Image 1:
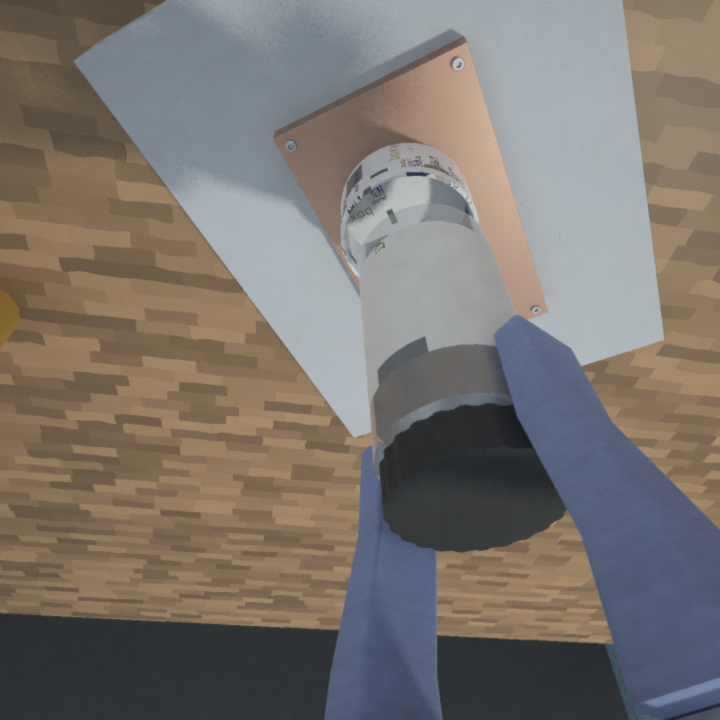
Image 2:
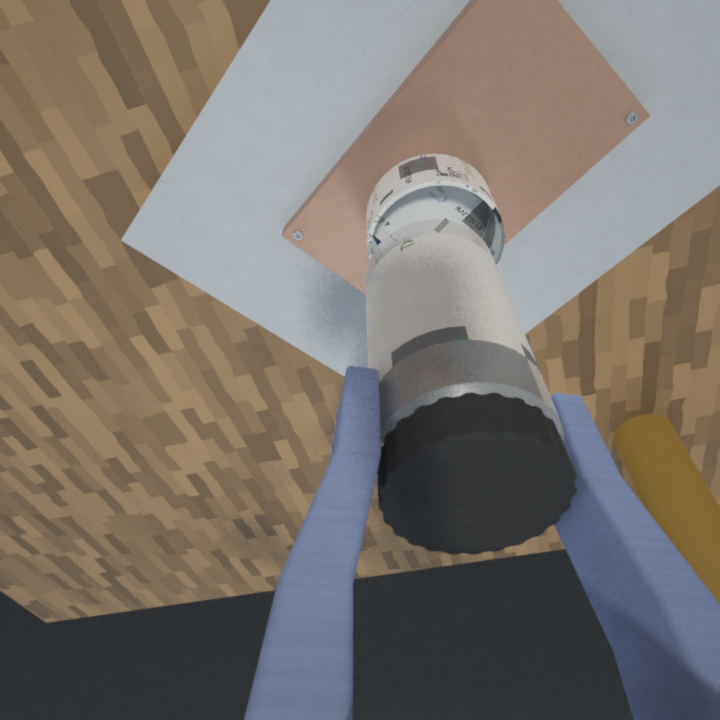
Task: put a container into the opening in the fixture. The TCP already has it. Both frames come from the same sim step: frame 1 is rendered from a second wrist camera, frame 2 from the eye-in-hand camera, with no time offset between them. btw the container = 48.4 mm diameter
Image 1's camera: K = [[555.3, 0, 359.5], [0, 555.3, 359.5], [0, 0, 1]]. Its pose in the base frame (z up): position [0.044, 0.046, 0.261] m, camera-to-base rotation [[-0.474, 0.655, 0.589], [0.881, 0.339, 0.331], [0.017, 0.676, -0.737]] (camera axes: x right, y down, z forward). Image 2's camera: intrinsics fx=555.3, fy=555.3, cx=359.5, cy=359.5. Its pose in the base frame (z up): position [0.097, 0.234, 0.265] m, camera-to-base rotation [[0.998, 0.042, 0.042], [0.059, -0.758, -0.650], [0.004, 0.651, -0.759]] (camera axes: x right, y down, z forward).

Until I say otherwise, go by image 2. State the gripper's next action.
Shift the container 4.8 mm right and 1.8 mm away from the camera. Then push it straight in.
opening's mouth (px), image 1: (409, 239)
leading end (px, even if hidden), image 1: (422, 260)
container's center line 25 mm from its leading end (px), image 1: (432, 302)
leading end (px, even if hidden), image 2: (428, 276)
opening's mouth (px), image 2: (435, 247)
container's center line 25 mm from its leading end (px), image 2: (436, 313)
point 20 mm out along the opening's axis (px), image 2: (441, 273)
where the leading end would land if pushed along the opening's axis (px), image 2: (423, 246)
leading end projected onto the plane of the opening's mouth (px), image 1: (417, 229)
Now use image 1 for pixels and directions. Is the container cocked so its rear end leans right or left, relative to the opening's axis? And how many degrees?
1.4° right
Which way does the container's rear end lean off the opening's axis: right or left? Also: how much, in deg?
1.4° right
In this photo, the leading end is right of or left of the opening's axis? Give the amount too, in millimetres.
3.5 mm right
